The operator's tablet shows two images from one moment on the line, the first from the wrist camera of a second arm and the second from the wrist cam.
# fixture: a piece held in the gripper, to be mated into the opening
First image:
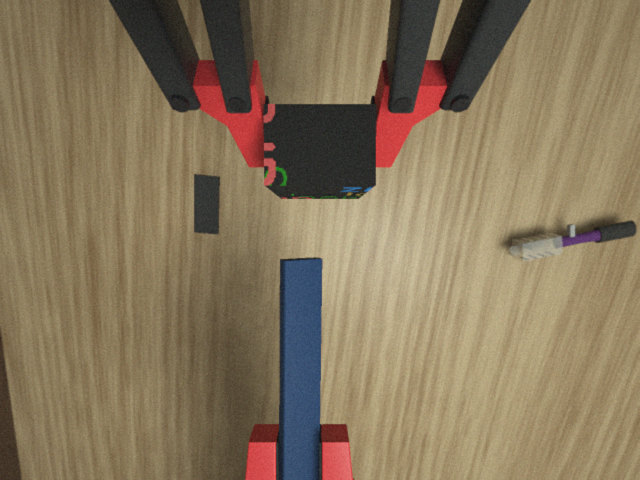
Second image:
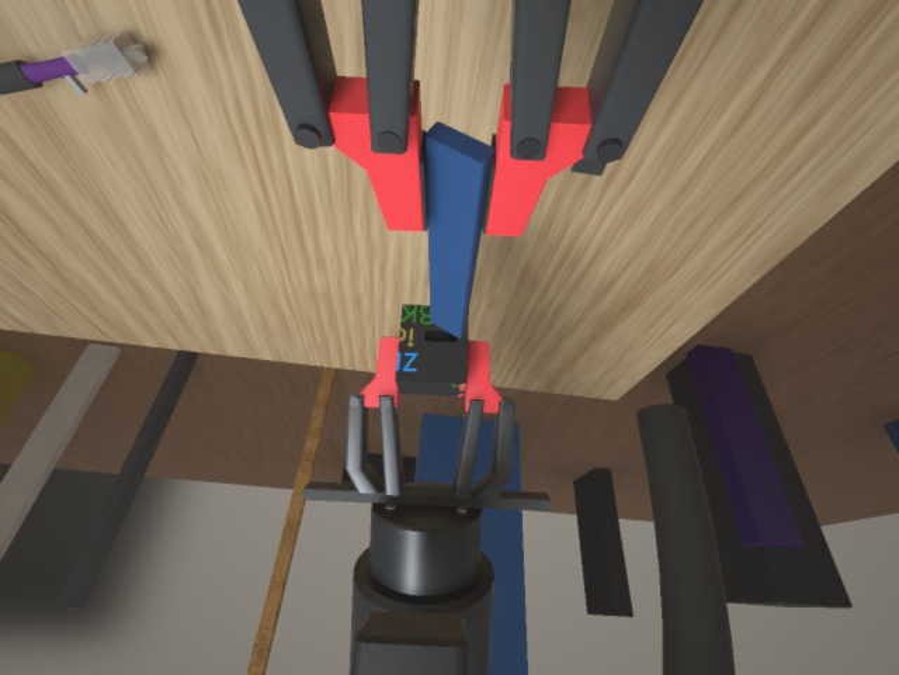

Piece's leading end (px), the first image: (301, 259)
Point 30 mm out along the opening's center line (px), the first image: (310, 278)
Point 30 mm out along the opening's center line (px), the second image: (441, 307)
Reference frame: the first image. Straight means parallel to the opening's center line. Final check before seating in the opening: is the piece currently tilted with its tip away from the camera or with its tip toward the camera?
It is tilted with its tip 2° toward the camera.
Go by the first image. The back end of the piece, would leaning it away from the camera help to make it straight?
No
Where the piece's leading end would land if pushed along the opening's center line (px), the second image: (447, 345)
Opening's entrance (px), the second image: (441, 336)
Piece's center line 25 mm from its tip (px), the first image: (300, 330)
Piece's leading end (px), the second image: (448, 325)
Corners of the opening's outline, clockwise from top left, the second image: (425, 330), (457, 331), (457, 342), (424, 341)
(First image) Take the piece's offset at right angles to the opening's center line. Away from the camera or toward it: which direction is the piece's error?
Toward the camera.
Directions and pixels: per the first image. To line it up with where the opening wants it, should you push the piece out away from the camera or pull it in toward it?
Push out
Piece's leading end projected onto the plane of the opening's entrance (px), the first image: (301, 193)
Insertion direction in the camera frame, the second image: [-0.02, 0.37, 0.93]
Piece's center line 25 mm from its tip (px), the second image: (450, 293)
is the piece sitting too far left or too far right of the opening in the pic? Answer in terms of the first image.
too far left
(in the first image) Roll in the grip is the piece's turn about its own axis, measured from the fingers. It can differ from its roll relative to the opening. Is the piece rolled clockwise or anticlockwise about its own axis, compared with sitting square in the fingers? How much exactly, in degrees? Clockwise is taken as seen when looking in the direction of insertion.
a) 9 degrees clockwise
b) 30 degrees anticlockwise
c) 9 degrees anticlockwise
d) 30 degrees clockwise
d
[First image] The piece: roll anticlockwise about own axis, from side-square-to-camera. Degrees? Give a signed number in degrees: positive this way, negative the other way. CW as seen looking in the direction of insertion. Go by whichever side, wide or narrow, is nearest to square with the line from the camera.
-26
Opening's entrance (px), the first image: (310, 194)
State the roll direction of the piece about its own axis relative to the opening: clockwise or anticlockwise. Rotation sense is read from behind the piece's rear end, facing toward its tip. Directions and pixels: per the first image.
Clockwise
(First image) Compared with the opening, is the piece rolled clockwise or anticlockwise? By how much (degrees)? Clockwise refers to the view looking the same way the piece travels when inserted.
30 degrees clockwise
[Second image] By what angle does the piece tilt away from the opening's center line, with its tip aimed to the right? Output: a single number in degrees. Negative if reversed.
-1
